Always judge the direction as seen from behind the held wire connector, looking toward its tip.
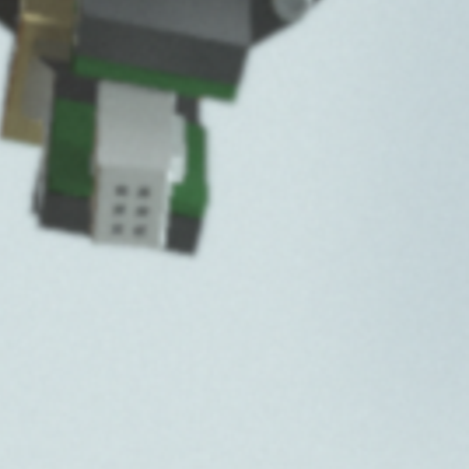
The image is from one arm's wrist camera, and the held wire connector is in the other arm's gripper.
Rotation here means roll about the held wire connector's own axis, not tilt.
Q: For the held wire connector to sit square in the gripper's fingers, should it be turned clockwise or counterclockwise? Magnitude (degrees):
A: counterclockwise, 7°
